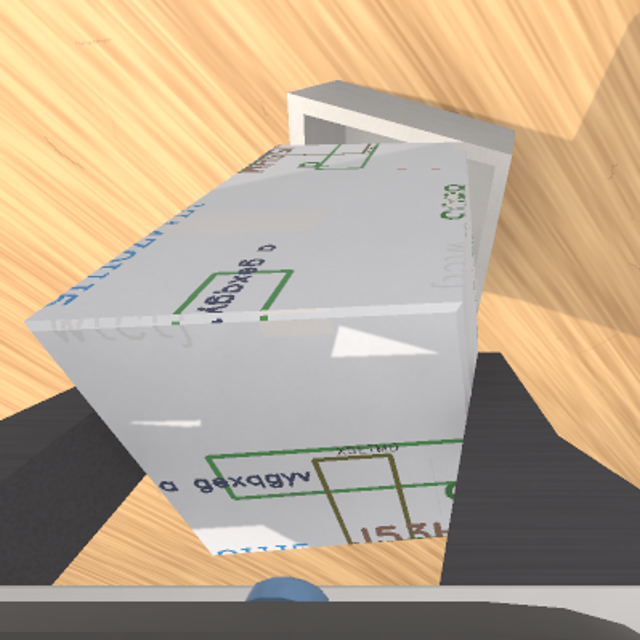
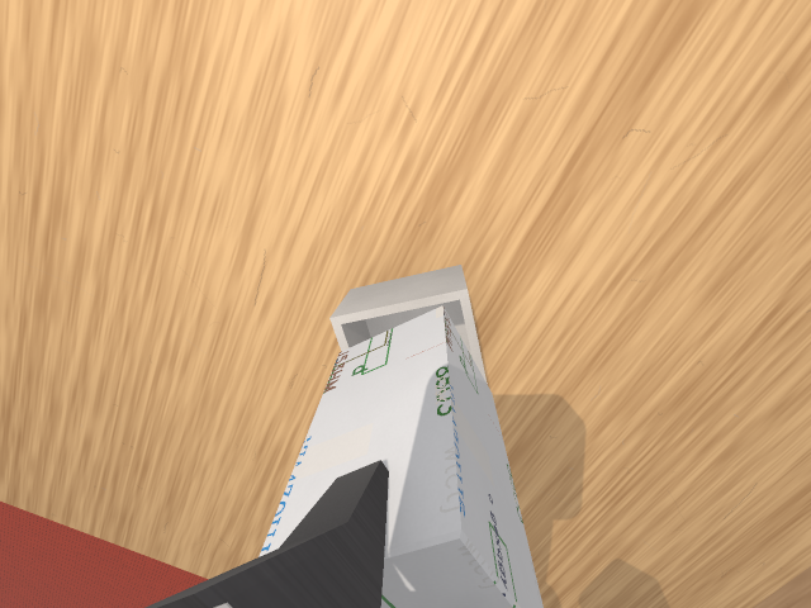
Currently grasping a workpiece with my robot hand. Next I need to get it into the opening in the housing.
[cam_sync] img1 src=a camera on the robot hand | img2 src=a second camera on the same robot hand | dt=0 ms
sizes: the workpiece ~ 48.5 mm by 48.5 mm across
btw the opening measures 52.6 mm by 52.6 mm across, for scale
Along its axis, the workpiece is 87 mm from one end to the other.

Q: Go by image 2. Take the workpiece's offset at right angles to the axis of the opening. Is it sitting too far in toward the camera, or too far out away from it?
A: Too far in toward the camera
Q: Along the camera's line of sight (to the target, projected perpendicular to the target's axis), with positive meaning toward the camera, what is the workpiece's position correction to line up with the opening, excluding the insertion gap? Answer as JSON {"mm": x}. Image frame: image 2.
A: {"mm": -0.8}
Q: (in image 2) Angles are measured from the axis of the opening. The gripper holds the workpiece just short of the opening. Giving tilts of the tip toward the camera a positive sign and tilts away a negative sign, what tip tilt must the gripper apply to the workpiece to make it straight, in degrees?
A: -6°
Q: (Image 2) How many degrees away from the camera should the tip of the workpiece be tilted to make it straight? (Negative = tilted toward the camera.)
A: 6°
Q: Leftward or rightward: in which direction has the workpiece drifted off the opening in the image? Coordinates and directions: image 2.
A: Rightward
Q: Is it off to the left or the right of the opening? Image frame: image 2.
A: right
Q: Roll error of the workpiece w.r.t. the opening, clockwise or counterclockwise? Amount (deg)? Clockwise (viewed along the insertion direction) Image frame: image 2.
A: Counterclockwise, 14°
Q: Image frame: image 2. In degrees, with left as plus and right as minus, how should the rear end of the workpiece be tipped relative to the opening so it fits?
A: +2°
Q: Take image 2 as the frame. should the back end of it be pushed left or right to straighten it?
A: left
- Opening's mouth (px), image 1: (394, 232)
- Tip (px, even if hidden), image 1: (389, 233)
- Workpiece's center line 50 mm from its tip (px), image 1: (358, 323)
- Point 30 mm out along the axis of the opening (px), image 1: (368, 273)
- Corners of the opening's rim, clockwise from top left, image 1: (303, 114), (495, 166), (464, 322), (310, 288)
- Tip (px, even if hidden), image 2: (417, 372)
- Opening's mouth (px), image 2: (413, 365)
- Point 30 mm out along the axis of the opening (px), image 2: (408, 406)
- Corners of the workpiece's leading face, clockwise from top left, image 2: (342, 352), (441, 307), (489, 391), (396, 426)
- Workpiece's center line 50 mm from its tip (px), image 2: (412, 473)
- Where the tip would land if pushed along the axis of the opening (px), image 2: (418, 364)
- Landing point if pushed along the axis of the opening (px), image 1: (395, 225)
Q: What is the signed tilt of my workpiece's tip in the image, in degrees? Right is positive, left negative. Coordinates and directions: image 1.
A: -6°
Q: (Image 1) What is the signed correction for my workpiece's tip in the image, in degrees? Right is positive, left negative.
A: 6°
